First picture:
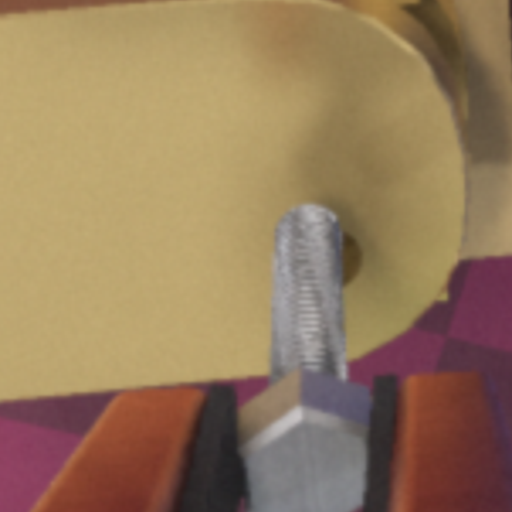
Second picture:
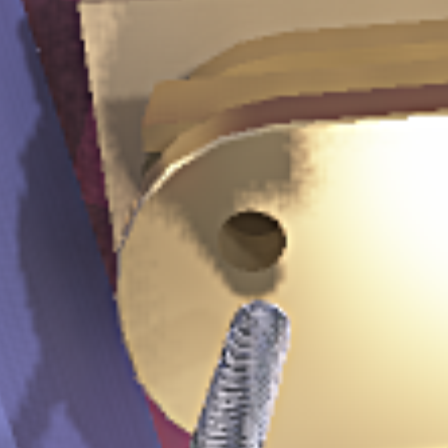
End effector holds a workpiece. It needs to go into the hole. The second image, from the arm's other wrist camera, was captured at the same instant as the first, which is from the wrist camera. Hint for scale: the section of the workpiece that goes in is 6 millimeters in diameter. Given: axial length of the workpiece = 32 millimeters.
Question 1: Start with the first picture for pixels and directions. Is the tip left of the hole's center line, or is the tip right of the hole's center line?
left
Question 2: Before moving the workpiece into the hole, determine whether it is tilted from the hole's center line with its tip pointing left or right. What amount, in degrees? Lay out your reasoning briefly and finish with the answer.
Tip at (307, 231)
30 mm back along its center line: (308, 455)
If it were straight, that would be at (264, 457)
The difference has a component of 43.4 px right
At about 14.21 px/mm, that's 43.4 / 14.21 = 3.1 mm
Its tail end leans asin(3.1 / 30) = 6° that way, so its tip points left
=> left, 6 degrees
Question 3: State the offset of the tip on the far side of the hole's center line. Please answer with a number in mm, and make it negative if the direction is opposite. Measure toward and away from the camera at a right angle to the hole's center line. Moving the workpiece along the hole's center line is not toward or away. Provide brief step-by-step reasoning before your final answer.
The first picture: tip at (307, 231), hole at (327, 259)
The second picture: tip at (261, 325), hole at (251, 241)
Let g be the gap along the axis, d the offset away from the first picture's camera, and s the offset to the right in the first picture
s ≈ -2.2 mm
In the first picture it looks -2.1 mm out along the axis: 0.52 g + 0.85 d + 0.01 s = -2.1
In the second picture it looks 7.9 mm out along the axis: 0.49 g - 0.87 d - 0.04 s = 7.9
Solving: g = 5.6 mm, d = -5.8 mm
=> -5.8
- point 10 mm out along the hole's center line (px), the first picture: (317, 321)
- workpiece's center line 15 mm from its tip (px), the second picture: (234, 421)
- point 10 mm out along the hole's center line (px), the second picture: (245, 294)
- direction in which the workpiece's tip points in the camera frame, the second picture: [0.04, -0.30, 0.95]
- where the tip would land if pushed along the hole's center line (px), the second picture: (264, 295)
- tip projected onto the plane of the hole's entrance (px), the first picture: (313, 201)
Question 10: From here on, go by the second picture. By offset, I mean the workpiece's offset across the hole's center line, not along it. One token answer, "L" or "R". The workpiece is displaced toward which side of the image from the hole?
R
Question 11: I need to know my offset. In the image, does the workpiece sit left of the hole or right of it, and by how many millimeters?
Right of it, 1.9 mm
